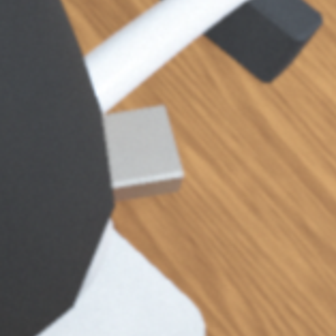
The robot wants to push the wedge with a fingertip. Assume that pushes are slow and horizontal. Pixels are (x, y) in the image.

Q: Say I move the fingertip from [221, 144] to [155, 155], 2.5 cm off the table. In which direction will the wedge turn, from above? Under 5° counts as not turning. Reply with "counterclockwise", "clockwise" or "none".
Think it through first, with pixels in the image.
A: In the image, it goes mostly left.
The center of mass is at [128, 162]. Projected to the push's height, it's at [127, 158].
The push's line passes through the center of mass.
Pushing left, through the center of mass, slides it with almost no turn.
Answer: none
